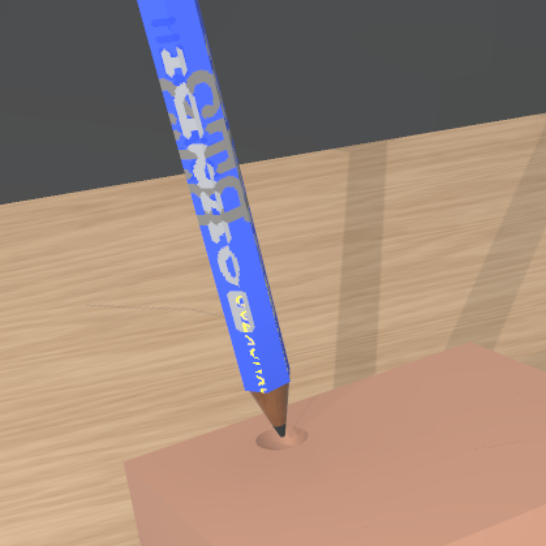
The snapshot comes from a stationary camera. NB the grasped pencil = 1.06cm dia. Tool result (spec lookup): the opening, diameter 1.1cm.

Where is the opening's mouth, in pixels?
(281, 438)
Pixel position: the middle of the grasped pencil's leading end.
(282, 435)
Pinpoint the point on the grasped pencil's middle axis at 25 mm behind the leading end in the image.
(254, 331)
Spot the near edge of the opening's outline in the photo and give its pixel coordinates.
(283, 449)
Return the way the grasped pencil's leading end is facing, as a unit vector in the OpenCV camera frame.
[0.27, 0.81, 0.52]
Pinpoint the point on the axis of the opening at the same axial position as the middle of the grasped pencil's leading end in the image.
(281, 432)
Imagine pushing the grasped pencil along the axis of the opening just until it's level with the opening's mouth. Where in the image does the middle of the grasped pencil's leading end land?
(283, 441)
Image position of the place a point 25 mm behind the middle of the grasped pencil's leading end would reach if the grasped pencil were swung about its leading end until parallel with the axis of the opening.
(266, 322)
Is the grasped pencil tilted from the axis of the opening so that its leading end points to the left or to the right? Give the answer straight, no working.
right
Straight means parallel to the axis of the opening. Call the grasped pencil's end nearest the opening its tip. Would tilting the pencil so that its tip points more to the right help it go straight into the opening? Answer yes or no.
no
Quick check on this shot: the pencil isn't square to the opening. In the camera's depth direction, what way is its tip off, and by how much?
Away from the camera, 7°
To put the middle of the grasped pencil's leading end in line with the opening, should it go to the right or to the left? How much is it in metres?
0.0002 m left
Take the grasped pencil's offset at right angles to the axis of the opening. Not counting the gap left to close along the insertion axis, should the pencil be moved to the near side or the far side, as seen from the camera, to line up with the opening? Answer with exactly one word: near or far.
far
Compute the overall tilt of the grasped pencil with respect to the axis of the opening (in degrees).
9
